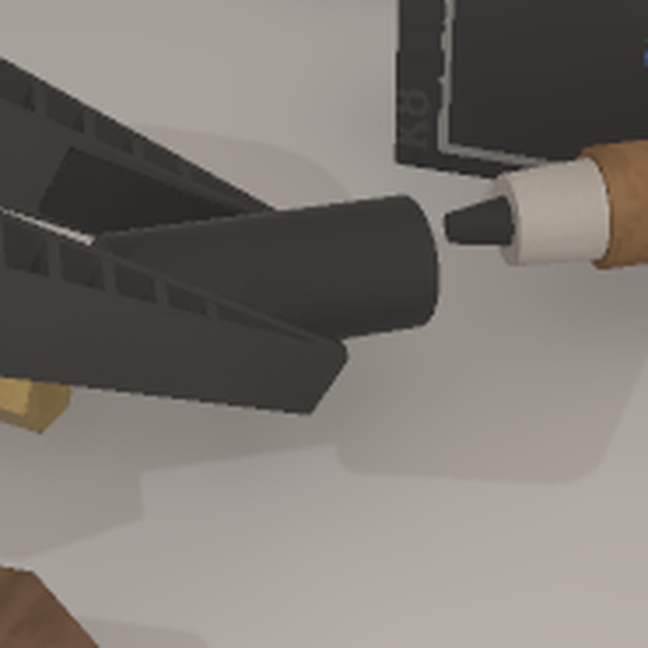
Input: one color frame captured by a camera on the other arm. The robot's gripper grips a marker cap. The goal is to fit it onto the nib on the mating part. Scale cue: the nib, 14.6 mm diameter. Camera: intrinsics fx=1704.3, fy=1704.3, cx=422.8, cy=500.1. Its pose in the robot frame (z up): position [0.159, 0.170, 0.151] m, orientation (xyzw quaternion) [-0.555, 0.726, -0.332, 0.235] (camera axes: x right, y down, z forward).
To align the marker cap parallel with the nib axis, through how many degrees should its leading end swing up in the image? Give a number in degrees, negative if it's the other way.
0
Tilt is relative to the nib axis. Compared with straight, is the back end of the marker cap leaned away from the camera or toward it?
Toward the camera
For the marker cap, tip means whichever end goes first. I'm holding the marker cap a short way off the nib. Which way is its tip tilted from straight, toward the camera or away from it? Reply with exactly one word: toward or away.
away
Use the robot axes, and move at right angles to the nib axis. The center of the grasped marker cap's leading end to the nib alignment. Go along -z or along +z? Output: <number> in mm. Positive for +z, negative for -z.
0
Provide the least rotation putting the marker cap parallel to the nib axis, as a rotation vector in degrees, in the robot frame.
[-5, 0, -8]
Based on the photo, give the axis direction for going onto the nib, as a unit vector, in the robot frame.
[0.00, -1.00, 0.00]
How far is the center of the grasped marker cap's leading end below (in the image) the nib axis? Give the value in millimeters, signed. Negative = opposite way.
4
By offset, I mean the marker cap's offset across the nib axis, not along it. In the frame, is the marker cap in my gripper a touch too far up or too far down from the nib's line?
down
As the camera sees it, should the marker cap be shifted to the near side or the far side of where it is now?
the far side
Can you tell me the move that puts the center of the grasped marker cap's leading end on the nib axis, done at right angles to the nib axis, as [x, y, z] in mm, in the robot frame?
[7.3, 0.0, -0.4]
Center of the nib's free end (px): (448,228)
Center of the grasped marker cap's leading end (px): (412,260)
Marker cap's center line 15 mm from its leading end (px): (311,275)
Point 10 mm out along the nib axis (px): (380,237)
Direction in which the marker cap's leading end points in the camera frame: [0.91, -0.19, 0.37]
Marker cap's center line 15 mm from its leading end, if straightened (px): (306,275)
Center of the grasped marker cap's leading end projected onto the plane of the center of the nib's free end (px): (462,253)
